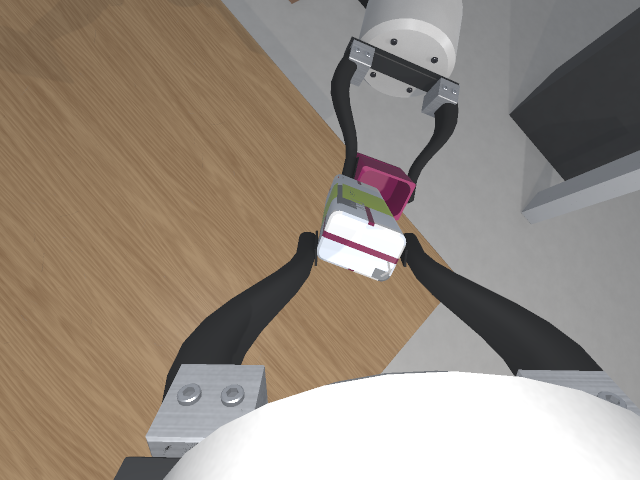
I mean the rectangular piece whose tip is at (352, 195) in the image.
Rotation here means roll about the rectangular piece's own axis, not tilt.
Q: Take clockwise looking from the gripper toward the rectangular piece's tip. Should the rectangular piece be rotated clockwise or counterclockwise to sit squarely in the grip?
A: counterclockwise

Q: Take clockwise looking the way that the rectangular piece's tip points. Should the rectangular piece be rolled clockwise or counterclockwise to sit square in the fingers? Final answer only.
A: counterclockwise

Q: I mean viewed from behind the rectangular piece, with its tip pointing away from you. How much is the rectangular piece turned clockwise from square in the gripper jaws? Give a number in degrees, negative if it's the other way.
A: +21

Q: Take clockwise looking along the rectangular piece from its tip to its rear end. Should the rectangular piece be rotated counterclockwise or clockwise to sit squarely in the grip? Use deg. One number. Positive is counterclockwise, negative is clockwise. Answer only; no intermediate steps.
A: -21
